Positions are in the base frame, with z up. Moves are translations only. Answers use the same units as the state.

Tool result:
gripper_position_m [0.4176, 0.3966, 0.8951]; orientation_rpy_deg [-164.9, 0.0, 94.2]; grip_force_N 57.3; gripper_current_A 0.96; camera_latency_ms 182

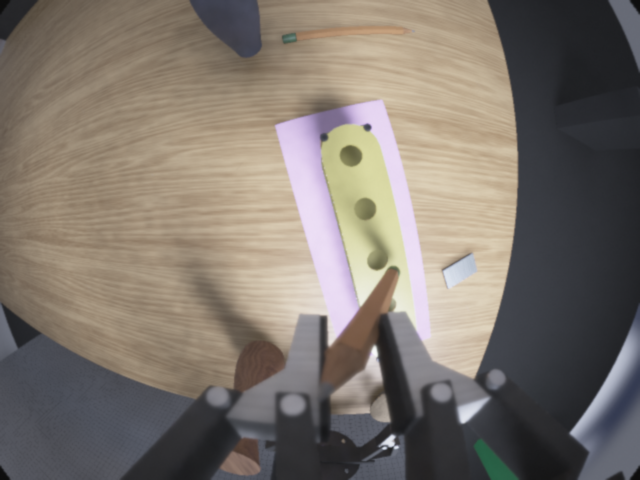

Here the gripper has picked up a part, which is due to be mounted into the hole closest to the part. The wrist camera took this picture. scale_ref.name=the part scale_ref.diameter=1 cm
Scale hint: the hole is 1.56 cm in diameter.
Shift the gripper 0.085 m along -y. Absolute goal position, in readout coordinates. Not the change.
[0.4176, 0.3116, 0.8951]
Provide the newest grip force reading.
57.3 N
